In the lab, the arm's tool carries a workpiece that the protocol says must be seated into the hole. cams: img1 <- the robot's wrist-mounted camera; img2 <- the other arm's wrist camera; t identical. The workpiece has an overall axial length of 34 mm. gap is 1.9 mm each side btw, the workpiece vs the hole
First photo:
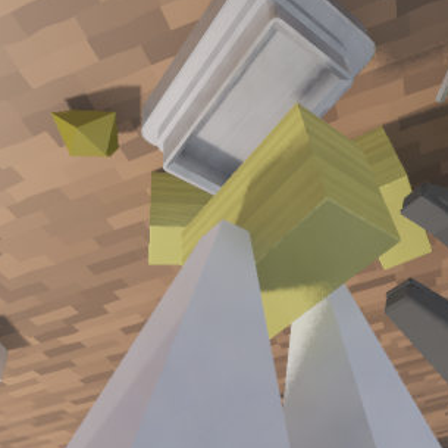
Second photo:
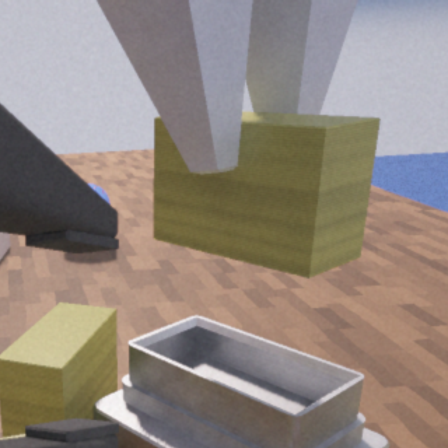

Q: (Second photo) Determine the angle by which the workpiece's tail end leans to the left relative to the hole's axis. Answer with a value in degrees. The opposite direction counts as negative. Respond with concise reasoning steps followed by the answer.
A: Leading end at (249, 248)
30 mm back along its center line: (257, 133)
If it were straight, that would be at (258, 133)
The difference has a component of 0.4 px to the left
At about 4.11 px/mm, that's 0.4 / 4.11 = 0.1 mm
Its tail end leans asin(0.1 / 30) = 0° that way
Final answer: 0
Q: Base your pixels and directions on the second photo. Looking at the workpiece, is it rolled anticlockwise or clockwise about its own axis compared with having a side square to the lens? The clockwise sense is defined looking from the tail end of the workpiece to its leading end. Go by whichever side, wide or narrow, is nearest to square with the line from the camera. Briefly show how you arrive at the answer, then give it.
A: Across its leading end, its midline runs from (179, 232) to (335, 268)
Square to the camera, that would run from (156, 245) to (349, 251)
So it's rolled about 36° clockwise
Final answer: clockwise
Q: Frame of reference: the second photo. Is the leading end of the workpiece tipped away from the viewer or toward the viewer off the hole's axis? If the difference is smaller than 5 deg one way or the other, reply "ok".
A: ok
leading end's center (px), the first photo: (265, 191)
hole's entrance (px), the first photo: (253, 126)
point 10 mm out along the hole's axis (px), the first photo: (256, 144)
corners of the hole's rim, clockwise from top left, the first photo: (276, 31), (341, 82), (235, 198), (173, 166)
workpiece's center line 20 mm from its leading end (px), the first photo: (275, 244)
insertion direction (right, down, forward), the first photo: [-0.10, -0.75, 0.65]
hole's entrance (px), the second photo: (238, 358)
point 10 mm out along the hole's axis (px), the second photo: (240, 326)
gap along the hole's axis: 33.0 mm
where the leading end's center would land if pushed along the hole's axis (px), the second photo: (241, 357)
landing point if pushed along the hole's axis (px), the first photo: (251, 124)
